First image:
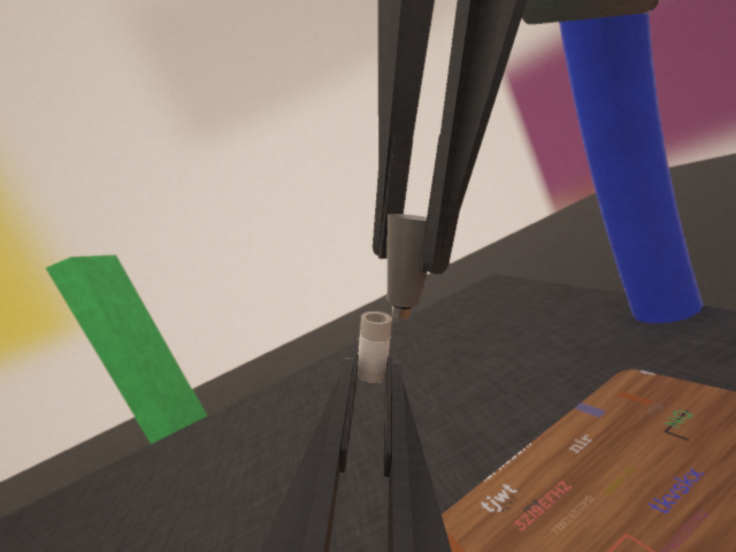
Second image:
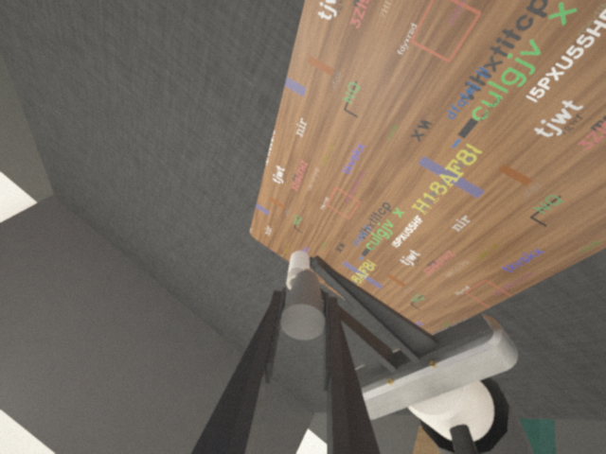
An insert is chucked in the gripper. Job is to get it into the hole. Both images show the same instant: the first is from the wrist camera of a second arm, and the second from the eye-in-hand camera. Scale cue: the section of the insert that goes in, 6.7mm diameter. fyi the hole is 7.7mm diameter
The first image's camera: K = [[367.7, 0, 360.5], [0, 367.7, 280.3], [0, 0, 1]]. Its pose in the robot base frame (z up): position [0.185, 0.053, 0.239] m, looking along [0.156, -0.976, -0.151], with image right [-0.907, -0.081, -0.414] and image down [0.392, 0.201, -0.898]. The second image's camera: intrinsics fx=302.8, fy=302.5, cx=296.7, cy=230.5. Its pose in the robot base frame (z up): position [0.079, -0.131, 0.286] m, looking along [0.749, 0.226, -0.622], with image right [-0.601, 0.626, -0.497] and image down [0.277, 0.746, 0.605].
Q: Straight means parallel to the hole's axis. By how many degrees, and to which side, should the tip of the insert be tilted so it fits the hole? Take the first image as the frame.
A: 2° to the right
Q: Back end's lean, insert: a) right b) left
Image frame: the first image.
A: a
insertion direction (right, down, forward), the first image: [-0.07, 0.95, 0.31]
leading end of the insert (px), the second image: (307, 273)
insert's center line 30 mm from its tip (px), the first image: (412, 234)
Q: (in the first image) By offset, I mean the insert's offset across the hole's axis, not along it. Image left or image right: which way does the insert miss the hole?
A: Image right
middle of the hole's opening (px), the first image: (376, 317)
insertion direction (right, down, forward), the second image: [0.07, -0.47, 0.88]
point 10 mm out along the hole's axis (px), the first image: (379, 291)
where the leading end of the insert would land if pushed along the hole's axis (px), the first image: (400, 317)
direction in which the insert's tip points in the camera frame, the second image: [0.08, -0.42, 0.90]
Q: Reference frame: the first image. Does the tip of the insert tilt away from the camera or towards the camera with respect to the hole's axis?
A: towards
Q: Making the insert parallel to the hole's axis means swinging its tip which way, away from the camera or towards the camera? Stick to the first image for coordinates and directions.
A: away
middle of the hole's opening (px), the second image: (297, 283)
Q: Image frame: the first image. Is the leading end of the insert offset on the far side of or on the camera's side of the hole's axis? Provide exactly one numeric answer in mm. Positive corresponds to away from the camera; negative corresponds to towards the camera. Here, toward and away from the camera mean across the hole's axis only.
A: 2
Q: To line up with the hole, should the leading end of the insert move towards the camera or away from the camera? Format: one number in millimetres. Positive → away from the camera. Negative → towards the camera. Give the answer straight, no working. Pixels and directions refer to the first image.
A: -2
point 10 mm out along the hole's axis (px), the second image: (295, 296)
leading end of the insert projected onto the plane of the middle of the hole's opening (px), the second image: (307, 273)
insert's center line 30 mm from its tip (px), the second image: (303, 312)
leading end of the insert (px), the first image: (400, 316)
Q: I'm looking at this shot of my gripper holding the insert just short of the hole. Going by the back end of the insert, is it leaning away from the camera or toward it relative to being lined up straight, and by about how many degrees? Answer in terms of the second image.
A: Toward the camera, 3°
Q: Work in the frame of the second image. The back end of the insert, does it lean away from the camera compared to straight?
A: No
